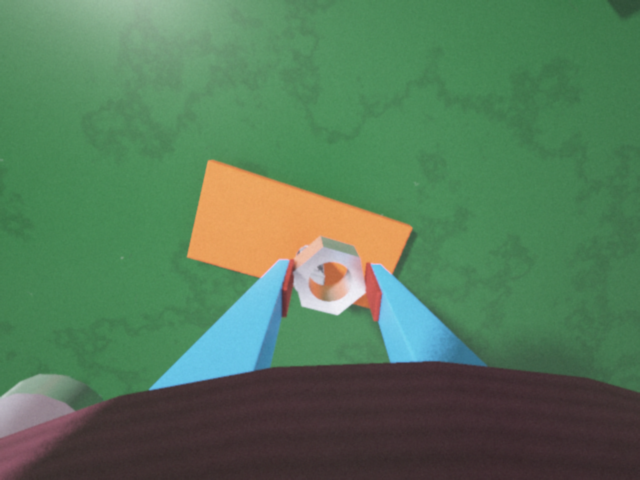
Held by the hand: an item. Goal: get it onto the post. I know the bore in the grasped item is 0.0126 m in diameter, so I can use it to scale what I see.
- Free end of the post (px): (308,282)
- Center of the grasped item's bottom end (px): (327,267)
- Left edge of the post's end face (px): (292,282)
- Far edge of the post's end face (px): (309,296)
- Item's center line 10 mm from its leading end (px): (330,282)
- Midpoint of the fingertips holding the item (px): (329,272)
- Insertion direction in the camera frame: [-0.05, -0.30, 0.95]
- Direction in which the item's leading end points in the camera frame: [-0.10, -0.31, 0.94]
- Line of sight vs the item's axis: 24.9°
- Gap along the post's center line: 10.5 mm
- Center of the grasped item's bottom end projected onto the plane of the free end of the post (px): (326,255)
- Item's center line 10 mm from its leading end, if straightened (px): (328,281)

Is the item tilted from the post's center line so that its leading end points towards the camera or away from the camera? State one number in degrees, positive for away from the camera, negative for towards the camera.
-0.8

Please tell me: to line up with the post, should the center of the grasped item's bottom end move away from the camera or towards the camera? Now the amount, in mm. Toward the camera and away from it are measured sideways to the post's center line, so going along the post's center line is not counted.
Away, 10.0 mm

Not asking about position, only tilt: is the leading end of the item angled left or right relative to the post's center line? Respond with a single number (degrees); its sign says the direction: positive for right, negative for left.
-2.7
